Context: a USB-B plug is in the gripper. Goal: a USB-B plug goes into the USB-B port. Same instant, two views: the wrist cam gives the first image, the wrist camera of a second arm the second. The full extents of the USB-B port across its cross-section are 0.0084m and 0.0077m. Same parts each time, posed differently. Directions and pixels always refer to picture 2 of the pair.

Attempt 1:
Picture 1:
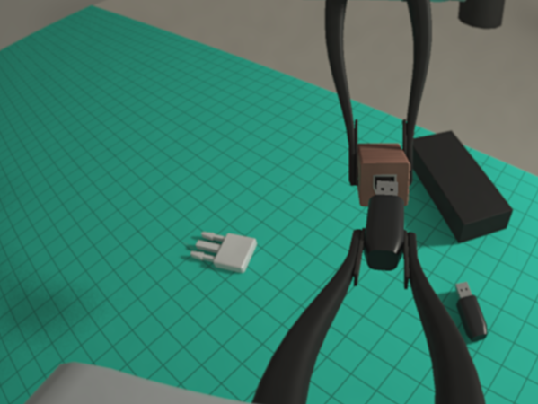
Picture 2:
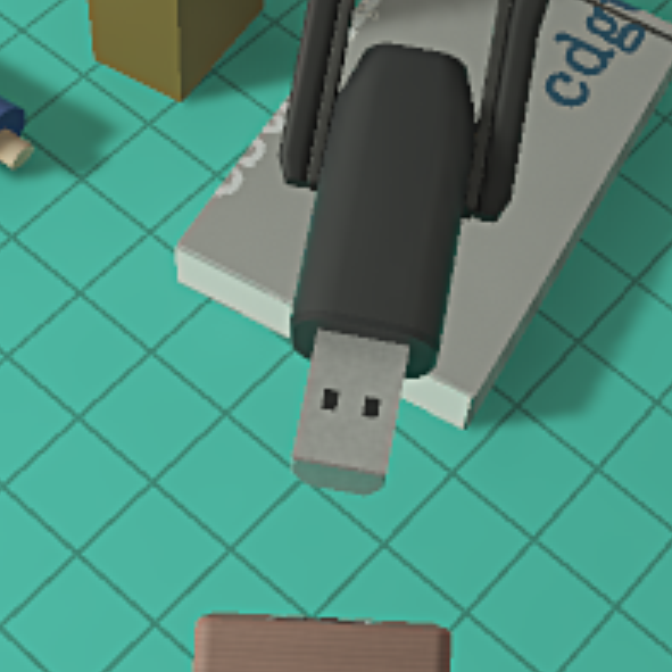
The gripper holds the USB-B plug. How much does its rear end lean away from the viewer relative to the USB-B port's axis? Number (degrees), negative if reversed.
13
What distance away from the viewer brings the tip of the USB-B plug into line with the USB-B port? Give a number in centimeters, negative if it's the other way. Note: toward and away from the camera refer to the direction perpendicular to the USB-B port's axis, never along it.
0.31
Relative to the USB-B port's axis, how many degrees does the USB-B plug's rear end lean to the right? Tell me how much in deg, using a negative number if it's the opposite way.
8
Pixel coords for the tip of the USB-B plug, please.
x=337, y=479
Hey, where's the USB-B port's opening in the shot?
x=324, y=620

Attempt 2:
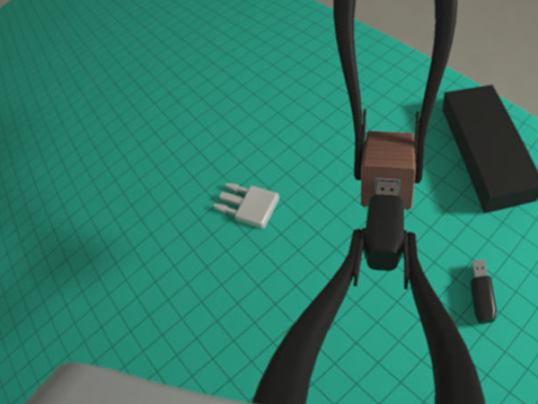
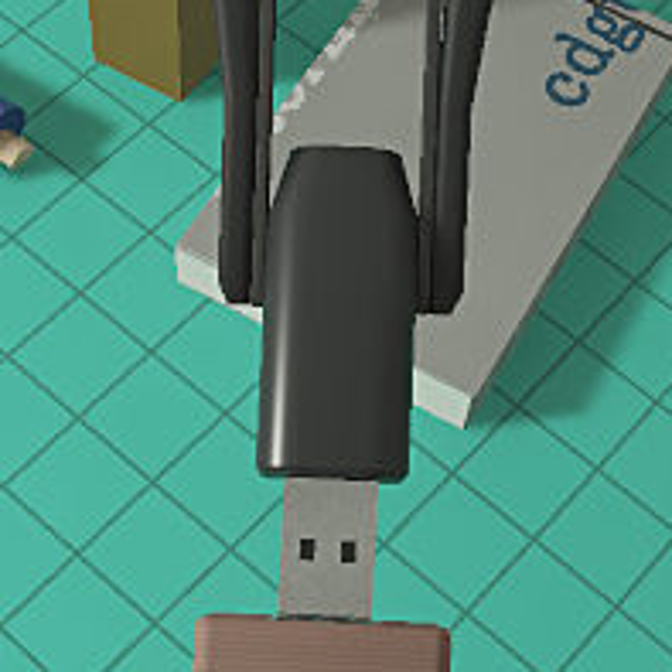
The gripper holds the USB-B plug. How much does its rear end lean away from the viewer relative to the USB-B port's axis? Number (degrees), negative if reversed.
0
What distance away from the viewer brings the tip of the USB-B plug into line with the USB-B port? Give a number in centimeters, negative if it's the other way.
0.00
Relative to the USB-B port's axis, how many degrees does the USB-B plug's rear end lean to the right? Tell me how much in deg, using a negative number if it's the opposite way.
0
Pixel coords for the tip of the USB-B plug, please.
x=324, y=616
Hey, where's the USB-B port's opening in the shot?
x=324, y=620
